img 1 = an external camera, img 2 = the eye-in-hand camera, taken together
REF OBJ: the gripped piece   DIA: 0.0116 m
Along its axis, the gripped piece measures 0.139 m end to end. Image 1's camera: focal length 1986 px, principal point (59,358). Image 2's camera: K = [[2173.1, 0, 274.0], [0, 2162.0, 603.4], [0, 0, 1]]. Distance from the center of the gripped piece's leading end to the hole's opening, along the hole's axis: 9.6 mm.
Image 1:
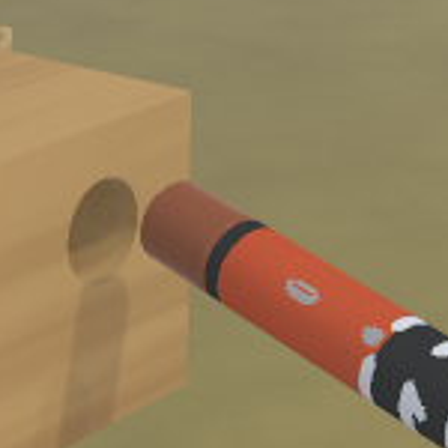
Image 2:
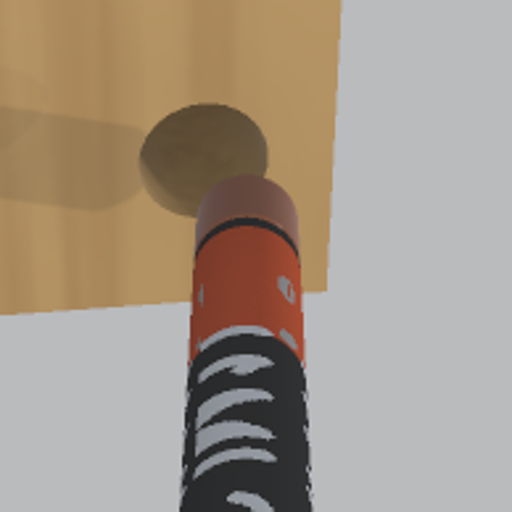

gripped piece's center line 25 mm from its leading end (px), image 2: (246,308)
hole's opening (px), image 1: (103,231)
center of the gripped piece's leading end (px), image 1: (168,217)
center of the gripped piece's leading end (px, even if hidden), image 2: (247,220)
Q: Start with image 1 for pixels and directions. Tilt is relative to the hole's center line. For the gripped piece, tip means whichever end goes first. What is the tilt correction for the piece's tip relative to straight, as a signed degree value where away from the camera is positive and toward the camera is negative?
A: -7°
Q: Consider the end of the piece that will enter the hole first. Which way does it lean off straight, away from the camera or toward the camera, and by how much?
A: Away from the camera, 7°
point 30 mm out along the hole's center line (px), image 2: (243,309)
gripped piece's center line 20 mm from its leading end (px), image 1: (269,280)
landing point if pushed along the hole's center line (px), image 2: (234,175)
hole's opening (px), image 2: (203,161)
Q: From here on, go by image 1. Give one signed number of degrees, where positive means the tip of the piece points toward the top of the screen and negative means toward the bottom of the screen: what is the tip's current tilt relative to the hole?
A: 13
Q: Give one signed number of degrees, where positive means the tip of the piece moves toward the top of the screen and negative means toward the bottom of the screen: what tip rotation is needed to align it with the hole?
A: -13
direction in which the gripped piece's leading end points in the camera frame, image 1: [-0.61, -0.45, 0.65]
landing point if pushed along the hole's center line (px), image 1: (113,202)
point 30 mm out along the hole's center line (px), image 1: (284,282)
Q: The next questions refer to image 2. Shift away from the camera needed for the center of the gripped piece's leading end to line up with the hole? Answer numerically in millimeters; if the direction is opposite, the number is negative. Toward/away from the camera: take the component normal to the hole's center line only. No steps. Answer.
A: -2.9
